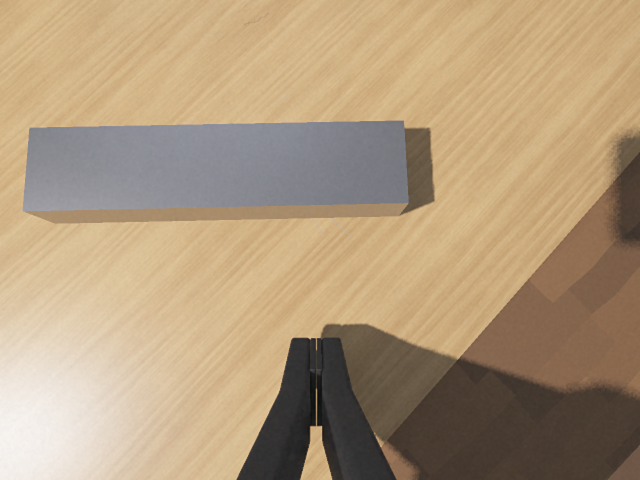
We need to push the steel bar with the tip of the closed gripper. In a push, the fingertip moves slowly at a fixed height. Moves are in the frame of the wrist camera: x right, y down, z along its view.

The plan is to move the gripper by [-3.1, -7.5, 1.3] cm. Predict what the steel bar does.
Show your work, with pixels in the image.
The push goes from [316, 364] to [228, 145].
In the image, it goes mostly up.
The center of mass is at [222, 174].
The push's line passes right of the center of mass.
Pushing up, right of the center of mass, turns it counterclockwise.
Answer: It slides, and turns counterclockwise by about 15° (seen from above).

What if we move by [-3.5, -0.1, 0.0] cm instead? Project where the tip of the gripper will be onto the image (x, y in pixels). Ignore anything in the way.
[209, 362]

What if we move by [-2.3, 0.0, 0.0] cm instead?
[247, 364]

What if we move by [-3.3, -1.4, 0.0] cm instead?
[214, 323]
